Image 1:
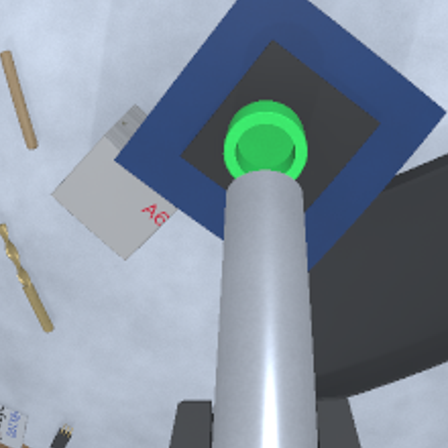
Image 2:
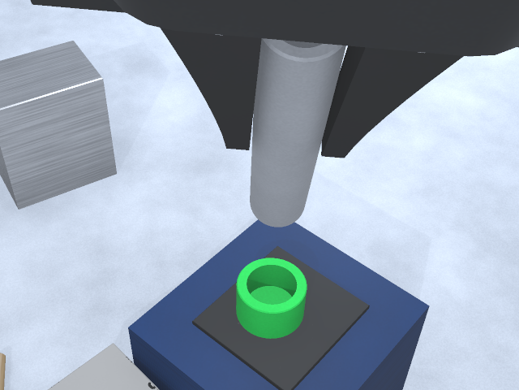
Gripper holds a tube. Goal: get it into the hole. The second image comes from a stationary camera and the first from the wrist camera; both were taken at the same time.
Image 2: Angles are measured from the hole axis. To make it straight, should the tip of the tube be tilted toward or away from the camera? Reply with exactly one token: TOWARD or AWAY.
TOWARD

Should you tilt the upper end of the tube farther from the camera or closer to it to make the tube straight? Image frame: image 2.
farther

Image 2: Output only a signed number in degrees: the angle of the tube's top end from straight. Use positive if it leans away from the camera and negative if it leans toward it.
-25

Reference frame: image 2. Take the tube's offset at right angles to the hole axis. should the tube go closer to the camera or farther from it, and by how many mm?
closer to the camera, 2.1 mm

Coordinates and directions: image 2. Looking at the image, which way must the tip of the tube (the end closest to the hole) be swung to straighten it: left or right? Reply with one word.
right

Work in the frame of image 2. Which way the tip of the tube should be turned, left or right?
It should be turned to the right.

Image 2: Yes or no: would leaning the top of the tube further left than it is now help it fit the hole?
yes
